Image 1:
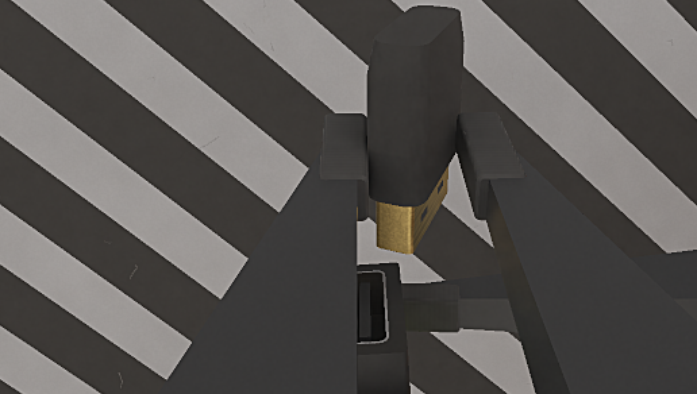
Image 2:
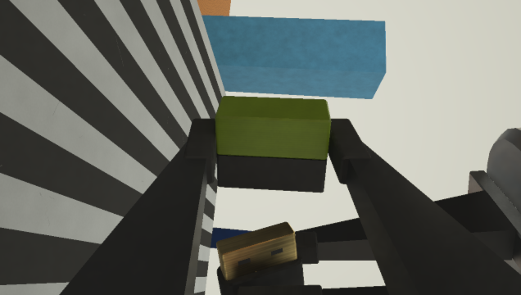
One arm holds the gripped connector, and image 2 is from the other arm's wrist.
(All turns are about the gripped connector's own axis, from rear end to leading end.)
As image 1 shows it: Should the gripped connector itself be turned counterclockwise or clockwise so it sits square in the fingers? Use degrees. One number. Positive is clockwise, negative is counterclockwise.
-22
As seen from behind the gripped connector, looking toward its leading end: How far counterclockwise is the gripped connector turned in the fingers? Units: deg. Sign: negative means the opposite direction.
-22
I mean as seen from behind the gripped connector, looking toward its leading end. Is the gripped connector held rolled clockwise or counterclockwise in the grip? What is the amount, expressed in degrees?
22° clockwise
